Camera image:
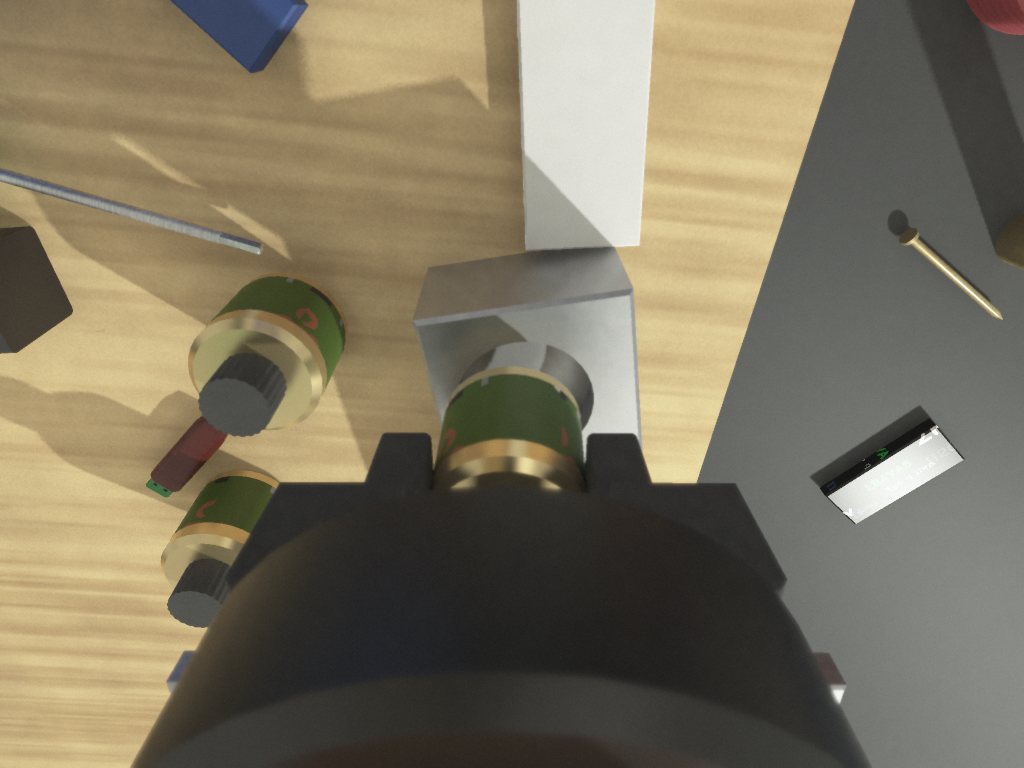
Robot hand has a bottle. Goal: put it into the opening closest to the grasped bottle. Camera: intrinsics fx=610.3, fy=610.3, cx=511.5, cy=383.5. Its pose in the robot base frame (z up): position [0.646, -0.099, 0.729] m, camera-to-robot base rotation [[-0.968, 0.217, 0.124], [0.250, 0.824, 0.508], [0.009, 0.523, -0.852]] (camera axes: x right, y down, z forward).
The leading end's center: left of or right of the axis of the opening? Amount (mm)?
Left, 3 mm

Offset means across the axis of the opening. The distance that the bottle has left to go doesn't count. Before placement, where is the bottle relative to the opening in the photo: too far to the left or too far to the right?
It's too far to the left.

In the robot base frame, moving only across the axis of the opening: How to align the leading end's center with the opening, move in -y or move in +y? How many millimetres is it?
0 mm

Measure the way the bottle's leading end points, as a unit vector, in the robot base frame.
[-0.06, -0.08, -1.00]

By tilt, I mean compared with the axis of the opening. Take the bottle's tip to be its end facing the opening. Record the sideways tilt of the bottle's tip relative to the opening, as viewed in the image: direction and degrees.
Right, 3°

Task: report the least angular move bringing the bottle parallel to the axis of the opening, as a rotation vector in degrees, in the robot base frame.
[4, -4, 0]

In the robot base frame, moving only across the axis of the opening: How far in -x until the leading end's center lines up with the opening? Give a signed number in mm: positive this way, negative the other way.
3

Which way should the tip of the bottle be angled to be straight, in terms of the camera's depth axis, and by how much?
Away from the camera, 5°

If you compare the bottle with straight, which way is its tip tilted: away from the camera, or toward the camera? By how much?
Toward the camera, 5 degrees

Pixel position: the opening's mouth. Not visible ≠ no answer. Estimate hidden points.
(525, 403)

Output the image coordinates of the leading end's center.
(512, 416)

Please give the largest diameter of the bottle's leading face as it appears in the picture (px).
117 px

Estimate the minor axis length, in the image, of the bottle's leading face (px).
90 px

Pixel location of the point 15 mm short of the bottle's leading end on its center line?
(510, 459)

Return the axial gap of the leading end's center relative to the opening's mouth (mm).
5 mm

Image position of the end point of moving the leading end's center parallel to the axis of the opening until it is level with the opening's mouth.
(512, 406)

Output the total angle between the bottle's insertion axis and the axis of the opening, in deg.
6°
